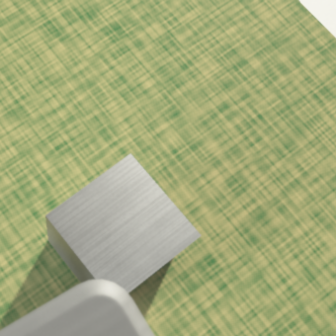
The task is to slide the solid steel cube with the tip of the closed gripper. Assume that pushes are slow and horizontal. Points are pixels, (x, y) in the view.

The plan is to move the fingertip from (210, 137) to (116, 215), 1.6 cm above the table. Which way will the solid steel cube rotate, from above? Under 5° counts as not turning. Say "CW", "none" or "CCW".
CCW
